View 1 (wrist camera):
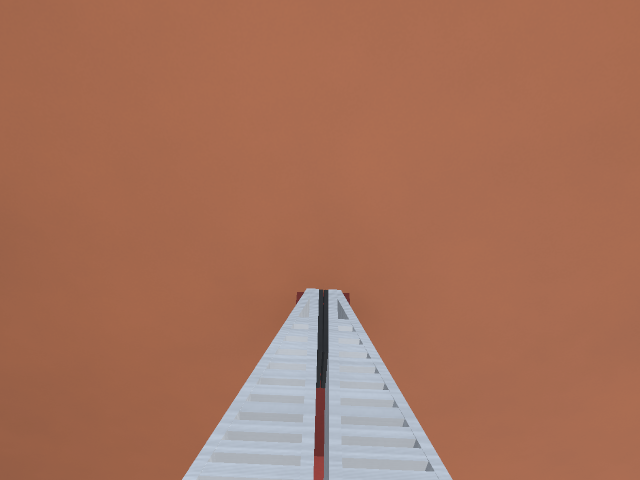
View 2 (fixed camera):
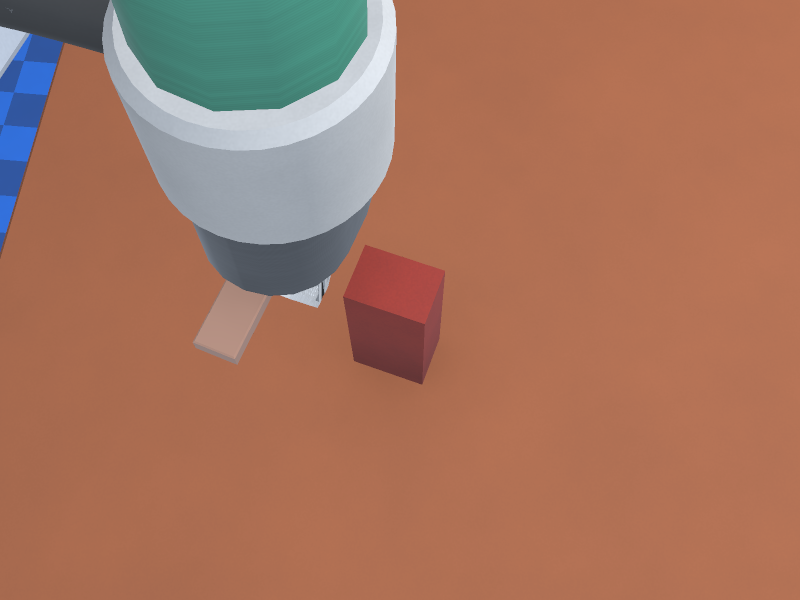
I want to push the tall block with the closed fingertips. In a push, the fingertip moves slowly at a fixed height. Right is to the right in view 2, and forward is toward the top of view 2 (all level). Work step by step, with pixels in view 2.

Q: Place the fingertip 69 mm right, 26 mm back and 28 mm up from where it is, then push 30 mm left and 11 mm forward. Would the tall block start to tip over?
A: Center of mass: (395, 319)
Path: (498, 326) to (408, 295)
The push is 60 mm up, and the edge of the base is 15 mm past the center of mass.
Tipping takes table friction over about 0.2, and most tables have more.
Answer: Yes.
